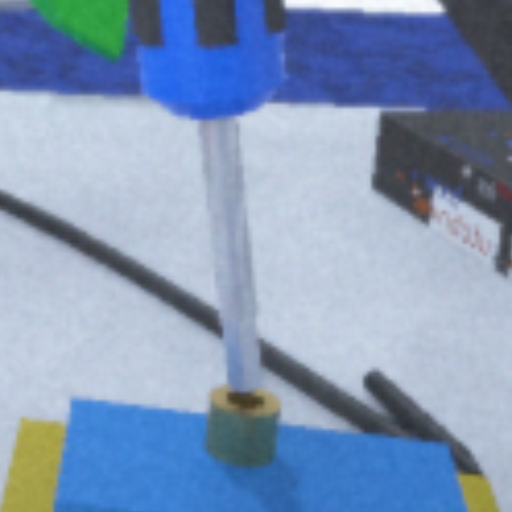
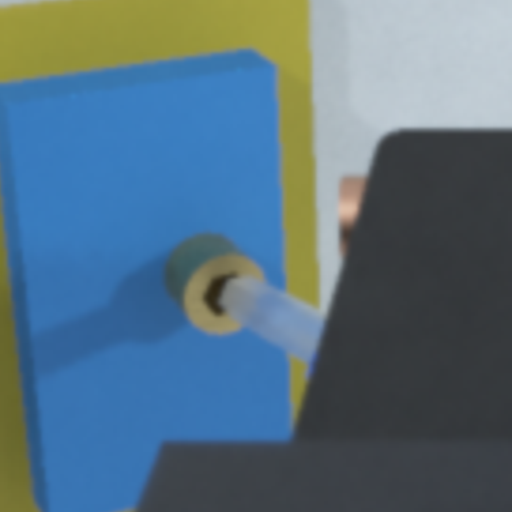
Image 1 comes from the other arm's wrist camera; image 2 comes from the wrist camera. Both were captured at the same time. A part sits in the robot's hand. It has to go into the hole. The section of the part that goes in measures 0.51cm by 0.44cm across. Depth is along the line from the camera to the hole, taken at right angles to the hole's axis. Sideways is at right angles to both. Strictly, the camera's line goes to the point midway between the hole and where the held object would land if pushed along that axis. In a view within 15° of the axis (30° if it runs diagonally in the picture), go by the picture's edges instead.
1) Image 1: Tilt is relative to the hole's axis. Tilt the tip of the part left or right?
Left

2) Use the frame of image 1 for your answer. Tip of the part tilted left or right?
Right

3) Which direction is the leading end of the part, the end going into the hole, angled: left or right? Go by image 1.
right

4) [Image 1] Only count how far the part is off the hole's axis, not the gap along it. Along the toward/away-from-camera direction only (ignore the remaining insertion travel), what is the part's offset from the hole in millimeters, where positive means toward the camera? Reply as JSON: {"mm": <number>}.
{"mm": -1}

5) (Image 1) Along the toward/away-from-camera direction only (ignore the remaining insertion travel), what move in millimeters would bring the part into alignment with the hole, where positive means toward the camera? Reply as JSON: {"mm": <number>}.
{"mm": 1}

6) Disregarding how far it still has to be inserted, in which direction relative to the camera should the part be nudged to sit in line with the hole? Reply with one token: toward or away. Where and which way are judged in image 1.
toward
